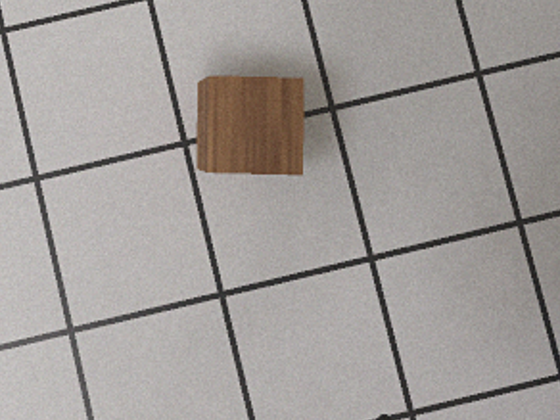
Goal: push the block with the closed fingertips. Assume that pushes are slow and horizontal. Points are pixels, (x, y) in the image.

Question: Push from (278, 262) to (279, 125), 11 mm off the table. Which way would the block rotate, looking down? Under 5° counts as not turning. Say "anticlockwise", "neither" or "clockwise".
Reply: anticlockwise
